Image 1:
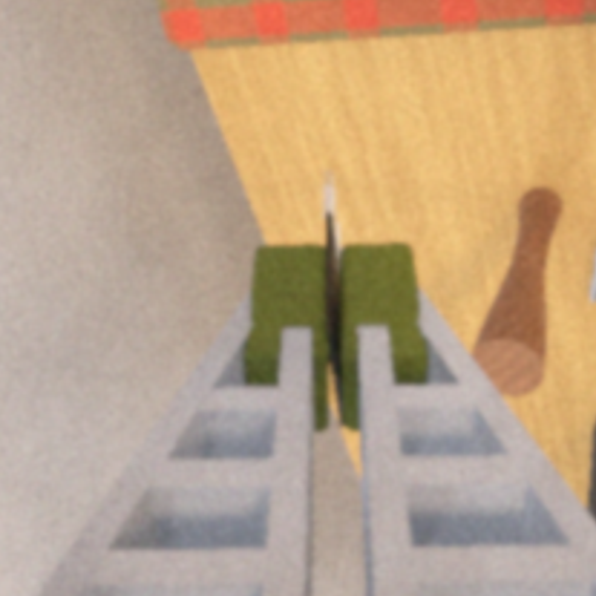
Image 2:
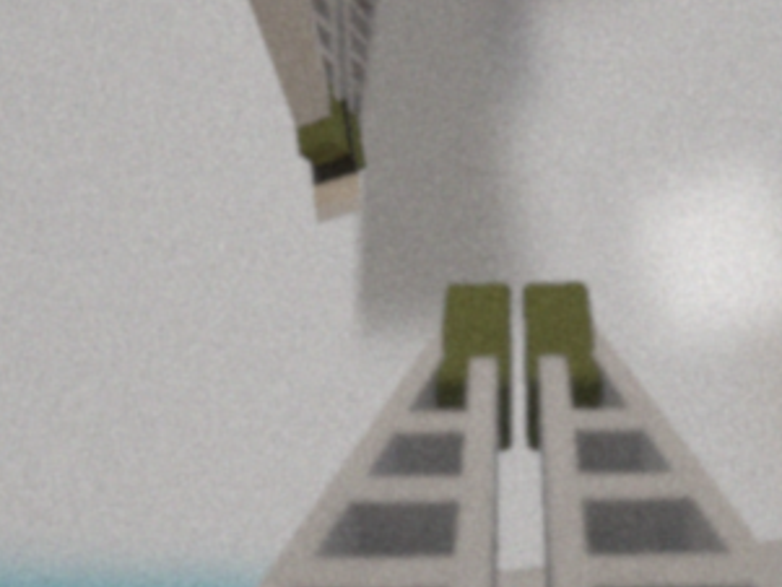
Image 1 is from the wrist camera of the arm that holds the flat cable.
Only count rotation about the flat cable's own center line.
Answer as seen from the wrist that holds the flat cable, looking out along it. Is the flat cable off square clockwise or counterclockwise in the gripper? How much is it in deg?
Counterclockwise, 6°
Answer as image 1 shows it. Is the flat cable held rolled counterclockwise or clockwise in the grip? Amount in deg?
Counterclockwise, 6°
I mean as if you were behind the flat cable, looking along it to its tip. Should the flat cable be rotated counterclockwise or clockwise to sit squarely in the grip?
Clockwise
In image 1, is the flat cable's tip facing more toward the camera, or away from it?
Away
